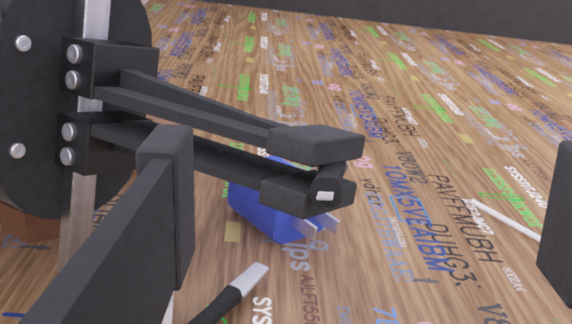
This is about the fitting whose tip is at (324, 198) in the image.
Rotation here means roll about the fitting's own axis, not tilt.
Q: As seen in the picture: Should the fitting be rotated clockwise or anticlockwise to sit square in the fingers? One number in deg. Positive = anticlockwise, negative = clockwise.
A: -9
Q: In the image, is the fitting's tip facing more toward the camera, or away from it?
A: Toward
